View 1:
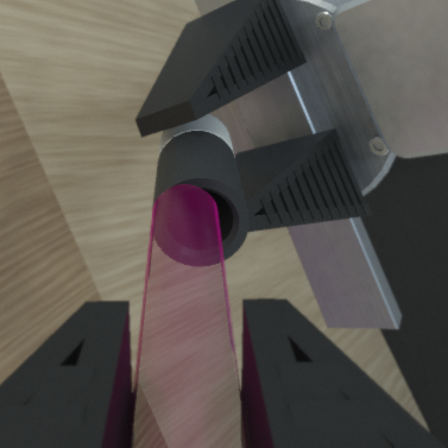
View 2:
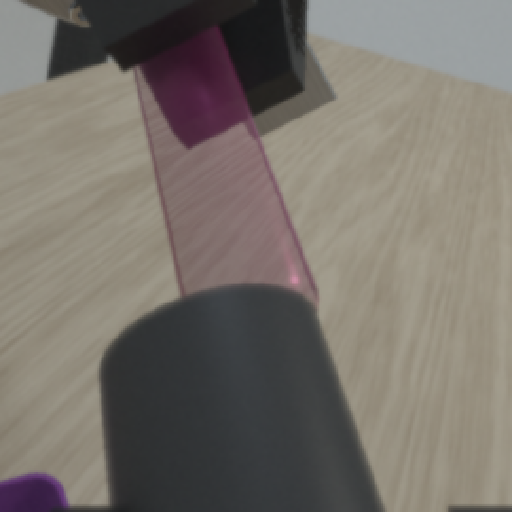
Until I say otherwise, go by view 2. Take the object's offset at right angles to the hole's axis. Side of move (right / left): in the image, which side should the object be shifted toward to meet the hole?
Left

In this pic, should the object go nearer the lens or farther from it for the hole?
Nearer

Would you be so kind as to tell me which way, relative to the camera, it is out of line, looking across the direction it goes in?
Away from the camera
